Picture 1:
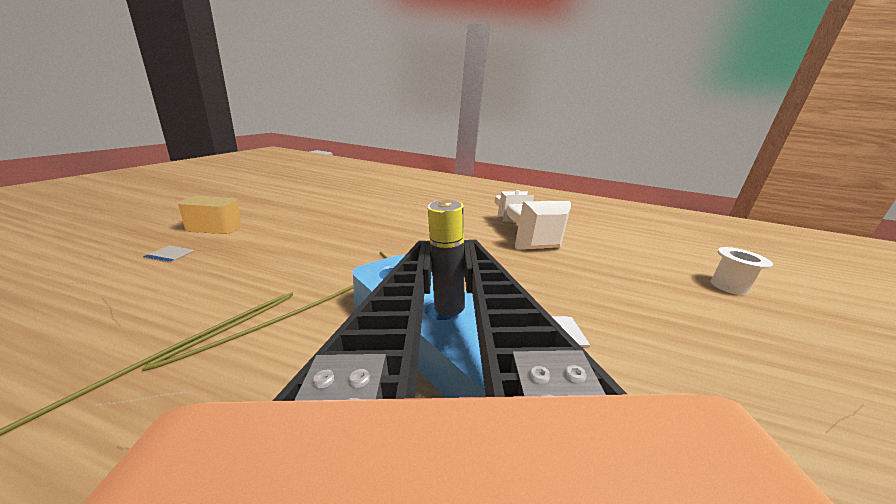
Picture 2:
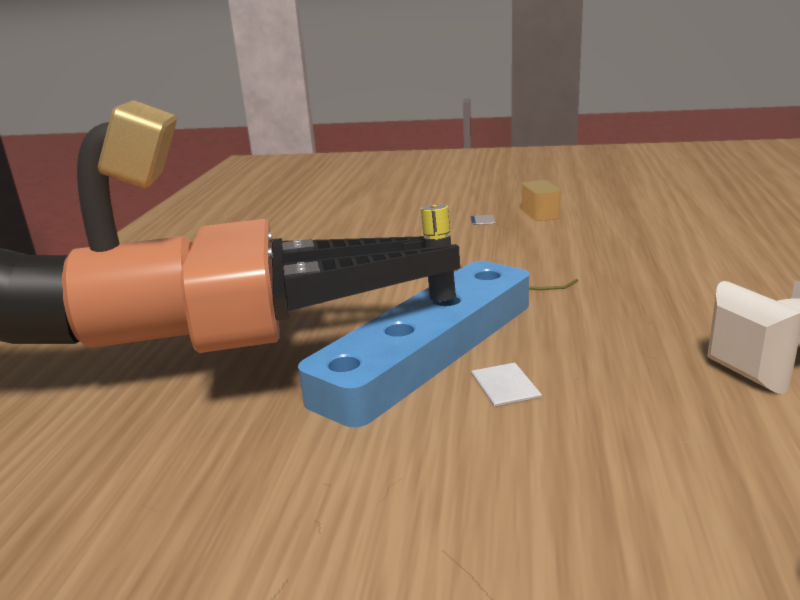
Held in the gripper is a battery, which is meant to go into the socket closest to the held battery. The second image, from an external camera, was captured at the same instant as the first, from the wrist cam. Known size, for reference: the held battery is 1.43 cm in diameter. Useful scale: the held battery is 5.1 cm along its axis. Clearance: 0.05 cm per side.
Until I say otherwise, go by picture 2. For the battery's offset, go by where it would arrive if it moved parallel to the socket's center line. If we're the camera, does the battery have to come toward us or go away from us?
away from us
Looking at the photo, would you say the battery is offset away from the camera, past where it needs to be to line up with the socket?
No
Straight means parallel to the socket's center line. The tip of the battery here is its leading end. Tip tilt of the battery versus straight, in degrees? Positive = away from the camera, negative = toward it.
-6°
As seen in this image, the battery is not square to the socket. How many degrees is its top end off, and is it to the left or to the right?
3 degrees, to the left
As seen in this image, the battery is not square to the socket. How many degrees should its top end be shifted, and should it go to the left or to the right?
3 degrees, to the right
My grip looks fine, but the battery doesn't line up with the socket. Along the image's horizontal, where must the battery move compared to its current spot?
To the right of it.
